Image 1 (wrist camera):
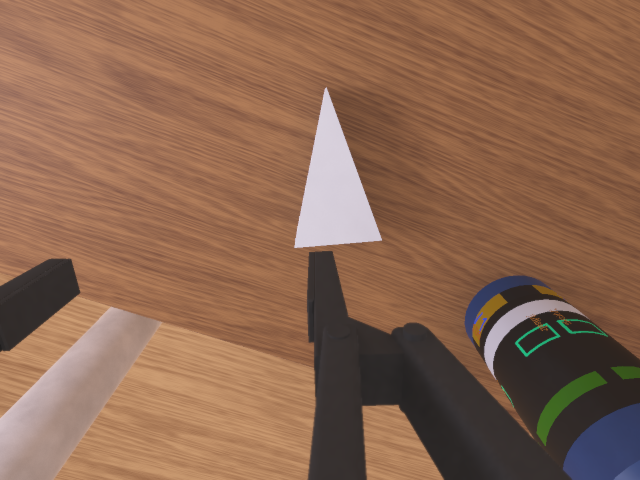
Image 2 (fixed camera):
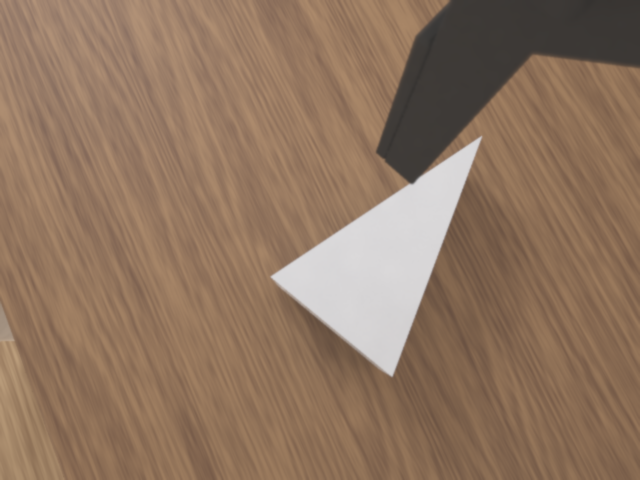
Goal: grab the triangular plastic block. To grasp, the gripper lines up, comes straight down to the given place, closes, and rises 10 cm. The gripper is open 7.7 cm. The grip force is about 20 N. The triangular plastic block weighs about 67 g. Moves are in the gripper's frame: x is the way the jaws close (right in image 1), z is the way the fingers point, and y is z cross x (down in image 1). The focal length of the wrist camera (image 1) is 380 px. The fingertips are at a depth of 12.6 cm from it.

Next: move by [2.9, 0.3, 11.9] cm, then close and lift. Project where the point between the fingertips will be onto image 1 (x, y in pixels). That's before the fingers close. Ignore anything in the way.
[296, 194]

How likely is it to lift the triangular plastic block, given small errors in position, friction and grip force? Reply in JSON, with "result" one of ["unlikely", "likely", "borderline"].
{"result": "unlikely"}

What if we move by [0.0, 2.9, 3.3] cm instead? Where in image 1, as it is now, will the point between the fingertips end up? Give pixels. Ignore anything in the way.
[225, 301]

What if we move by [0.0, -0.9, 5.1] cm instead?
[224, 205]

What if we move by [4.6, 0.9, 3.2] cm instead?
[329, 256]
